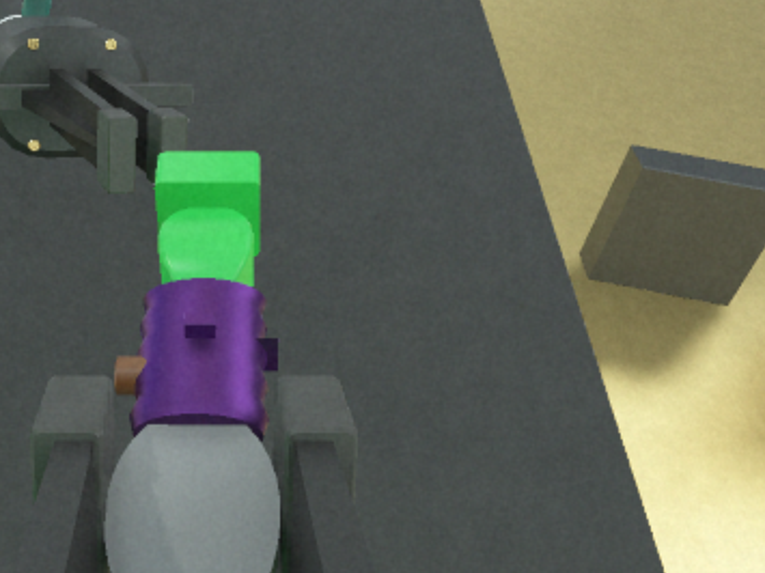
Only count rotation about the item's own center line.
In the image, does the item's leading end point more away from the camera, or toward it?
away
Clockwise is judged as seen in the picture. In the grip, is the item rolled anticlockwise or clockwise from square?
anticlockwise
